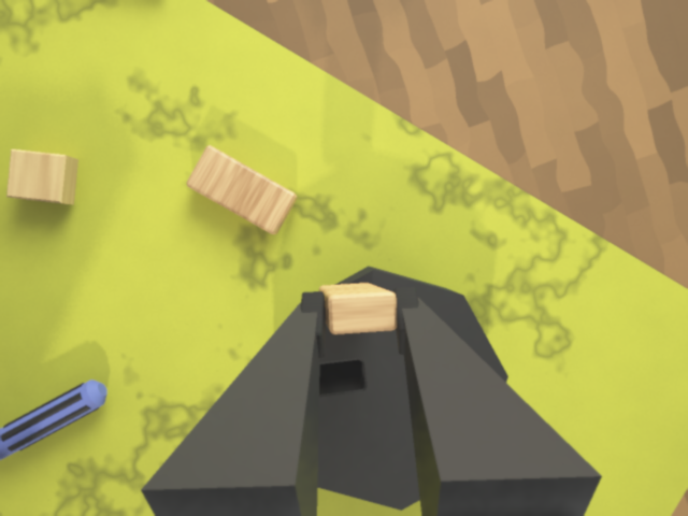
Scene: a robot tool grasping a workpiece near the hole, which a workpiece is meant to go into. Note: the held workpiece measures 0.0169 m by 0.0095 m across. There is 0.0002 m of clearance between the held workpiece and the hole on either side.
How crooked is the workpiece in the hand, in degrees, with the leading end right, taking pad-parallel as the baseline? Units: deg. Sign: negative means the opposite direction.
-8
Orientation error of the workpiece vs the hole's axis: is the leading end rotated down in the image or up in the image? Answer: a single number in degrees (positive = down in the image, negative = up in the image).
1
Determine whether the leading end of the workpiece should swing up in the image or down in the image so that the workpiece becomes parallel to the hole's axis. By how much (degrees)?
Up, 1 degree
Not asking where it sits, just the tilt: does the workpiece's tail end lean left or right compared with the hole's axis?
Right
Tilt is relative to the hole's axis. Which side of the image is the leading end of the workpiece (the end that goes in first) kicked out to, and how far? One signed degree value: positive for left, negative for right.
5°
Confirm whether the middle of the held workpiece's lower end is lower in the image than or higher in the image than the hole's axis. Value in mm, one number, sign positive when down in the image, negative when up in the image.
-26.4
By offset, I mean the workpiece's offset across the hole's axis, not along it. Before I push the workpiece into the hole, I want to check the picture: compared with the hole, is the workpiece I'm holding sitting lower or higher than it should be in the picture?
higher
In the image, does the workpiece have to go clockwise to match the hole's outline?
No.
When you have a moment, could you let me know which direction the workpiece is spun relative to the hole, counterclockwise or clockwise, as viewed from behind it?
Clockwise
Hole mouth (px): (337, 377)
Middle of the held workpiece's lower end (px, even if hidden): (345, 299)
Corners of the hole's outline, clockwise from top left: (309, 365), (362, 359), (365, 389), (313, 395)
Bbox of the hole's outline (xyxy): [309, 359, 365, 395]
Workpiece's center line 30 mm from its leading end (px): (359, 310)
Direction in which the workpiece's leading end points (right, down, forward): [-0.11, 0.00, 0.99]
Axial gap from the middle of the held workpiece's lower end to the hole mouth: 3.6 mm
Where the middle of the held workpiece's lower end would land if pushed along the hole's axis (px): (345, 297)
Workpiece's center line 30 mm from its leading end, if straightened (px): (348, 312)
